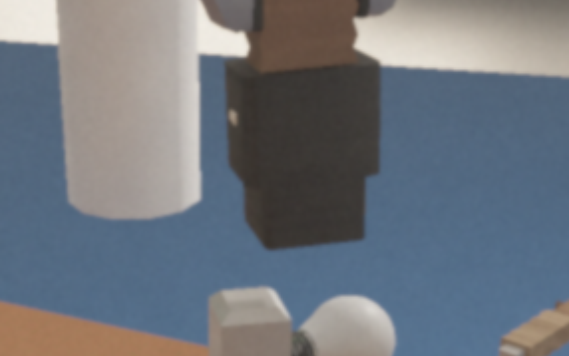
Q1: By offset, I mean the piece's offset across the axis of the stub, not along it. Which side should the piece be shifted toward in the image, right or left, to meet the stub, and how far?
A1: Left, 9.3 mm
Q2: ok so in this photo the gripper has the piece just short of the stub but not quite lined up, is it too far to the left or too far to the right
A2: too far to the right
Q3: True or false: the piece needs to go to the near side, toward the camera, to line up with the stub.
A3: True
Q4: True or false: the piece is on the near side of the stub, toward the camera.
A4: False
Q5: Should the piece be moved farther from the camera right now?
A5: No
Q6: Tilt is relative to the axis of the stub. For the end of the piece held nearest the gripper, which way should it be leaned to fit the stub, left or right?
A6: right
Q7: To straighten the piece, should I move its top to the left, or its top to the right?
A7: Top to the right
